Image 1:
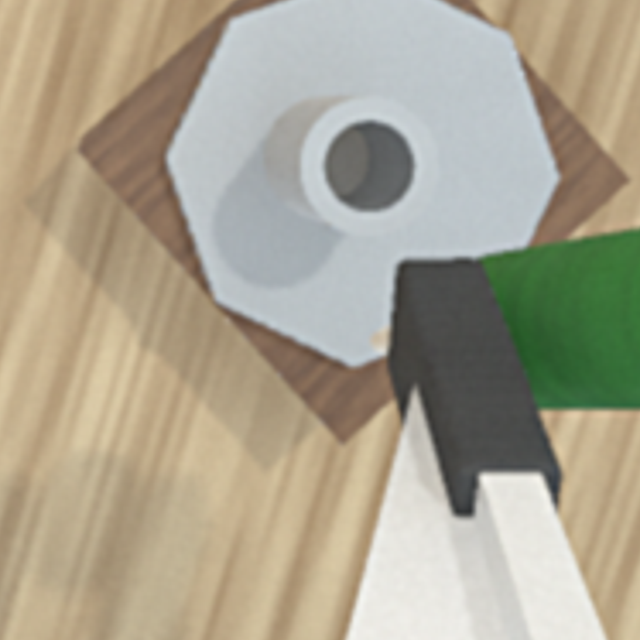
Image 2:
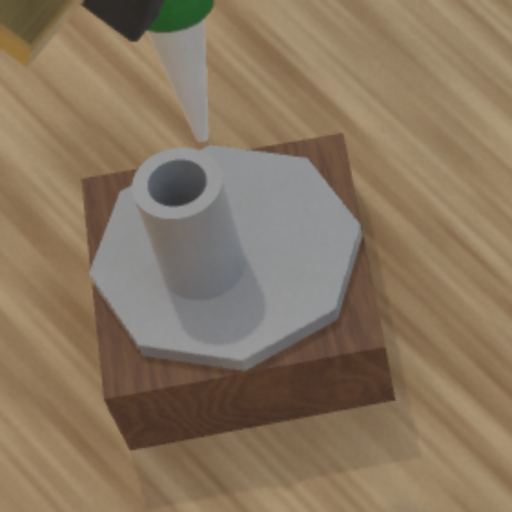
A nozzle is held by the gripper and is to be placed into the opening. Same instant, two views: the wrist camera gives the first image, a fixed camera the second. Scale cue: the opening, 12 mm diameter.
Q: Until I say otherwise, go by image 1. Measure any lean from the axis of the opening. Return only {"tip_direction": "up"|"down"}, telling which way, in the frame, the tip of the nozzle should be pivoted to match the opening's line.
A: {"tip_direction": "up"}
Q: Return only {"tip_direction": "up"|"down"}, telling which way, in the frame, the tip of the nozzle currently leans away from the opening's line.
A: {"tip_direction": "down"}
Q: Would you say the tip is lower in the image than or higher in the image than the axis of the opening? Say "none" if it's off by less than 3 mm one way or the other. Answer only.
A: Lower
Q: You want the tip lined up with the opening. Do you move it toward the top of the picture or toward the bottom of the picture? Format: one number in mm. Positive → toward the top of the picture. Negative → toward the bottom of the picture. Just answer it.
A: 17.8
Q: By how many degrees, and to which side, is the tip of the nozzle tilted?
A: 13° to the left
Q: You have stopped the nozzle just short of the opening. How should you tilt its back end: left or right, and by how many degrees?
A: Left, 13°
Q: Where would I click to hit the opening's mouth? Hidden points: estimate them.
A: (369, 166)
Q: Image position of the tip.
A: (379, 341)
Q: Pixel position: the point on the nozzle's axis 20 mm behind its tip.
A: (471, 333)
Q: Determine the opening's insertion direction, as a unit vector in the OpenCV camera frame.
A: [-0.06, 0.00, 1.00]
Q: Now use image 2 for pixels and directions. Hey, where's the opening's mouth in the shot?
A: (177, 182)
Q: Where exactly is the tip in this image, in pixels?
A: (202, 138)
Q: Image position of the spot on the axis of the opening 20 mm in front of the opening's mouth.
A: (156, 118)
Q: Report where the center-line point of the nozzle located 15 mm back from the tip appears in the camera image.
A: (185, 67)
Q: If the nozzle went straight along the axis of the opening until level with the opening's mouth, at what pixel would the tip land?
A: (231, 239)
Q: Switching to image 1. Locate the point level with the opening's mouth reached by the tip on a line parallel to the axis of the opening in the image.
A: (321, 304)
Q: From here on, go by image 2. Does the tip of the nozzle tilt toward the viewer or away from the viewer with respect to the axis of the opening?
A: Toward
